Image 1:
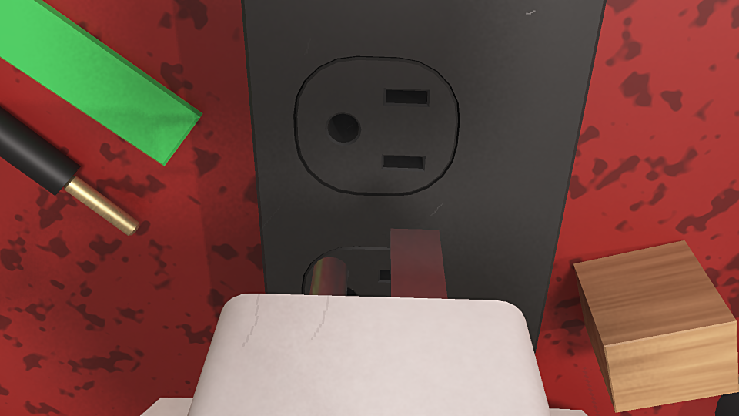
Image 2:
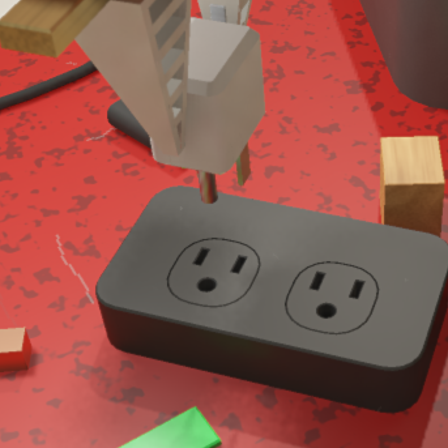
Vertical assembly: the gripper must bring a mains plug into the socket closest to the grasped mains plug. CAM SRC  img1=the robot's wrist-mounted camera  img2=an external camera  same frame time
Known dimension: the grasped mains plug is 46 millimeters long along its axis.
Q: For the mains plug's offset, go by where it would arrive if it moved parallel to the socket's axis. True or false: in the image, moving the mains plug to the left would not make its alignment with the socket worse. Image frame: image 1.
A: True
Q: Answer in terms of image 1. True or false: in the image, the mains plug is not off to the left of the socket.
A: True
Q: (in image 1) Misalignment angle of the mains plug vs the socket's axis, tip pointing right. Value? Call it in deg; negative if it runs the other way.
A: -1
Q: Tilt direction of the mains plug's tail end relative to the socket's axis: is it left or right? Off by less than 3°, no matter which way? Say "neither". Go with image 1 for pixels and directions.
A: neither
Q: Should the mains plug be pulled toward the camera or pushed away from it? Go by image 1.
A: pulled
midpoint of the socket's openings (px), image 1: (376, 130)
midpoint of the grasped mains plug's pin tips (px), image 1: (374, 270)
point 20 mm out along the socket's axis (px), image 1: (371, 185)
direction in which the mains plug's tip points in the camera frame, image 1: [0.02, -0.52, 0.85]
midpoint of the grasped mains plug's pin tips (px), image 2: (217, 186)
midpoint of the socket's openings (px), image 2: (214, 271)
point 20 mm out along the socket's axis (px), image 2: (207, 224)
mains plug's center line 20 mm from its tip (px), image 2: (210, 130)
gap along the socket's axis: 35.2 mm
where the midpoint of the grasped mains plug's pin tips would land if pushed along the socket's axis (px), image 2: (229, 271)
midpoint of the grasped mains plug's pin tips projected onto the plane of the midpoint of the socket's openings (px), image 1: (381, 153)
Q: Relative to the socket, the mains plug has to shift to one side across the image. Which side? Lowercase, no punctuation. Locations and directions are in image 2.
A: left
